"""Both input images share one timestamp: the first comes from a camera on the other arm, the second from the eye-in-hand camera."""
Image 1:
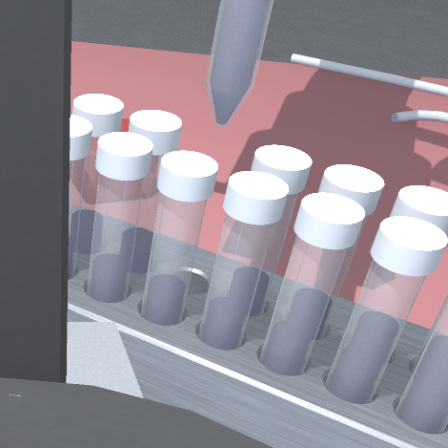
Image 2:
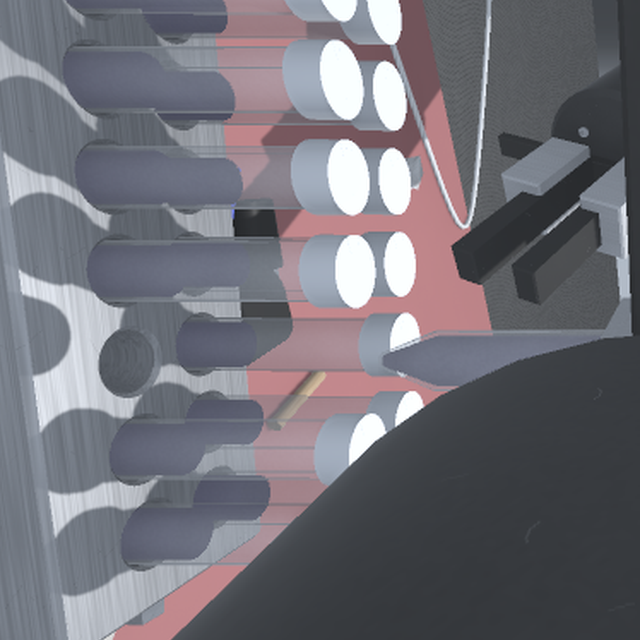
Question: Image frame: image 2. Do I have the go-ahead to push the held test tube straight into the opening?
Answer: Yes. It's lined up and straight, so guide it straight in.
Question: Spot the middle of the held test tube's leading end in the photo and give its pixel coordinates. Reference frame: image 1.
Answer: (220,125)
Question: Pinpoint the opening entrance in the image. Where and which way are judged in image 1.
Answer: (188,280)
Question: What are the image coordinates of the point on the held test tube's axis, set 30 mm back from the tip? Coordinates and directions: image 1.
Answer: (242,22)
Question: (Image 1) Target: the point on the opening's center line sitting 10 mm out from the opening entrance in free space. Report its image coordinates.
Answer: (193,256)
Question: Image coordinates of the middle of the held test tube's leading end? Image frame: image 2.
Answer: (381,360)
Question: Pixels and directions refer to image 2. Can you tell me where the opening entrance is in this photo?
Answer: (131,361)
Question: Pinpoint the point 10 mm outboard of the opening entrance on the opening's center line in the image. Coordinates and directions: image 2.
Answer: (175,361)
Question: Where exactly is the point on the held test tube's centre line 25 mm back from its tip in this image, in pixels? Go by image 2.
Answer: (490,360)
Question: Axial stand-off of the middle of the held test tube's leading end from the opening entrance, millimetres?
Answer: 57.2 mm
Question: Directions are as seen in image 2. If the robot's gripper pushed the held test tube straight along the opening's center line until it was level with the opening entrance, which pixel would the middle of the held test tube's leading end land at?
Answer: (132,360)
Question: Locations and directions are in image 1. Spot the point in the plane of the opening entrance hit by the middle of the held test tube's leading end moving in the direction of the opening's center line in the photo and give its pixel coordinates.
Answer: (188,281)
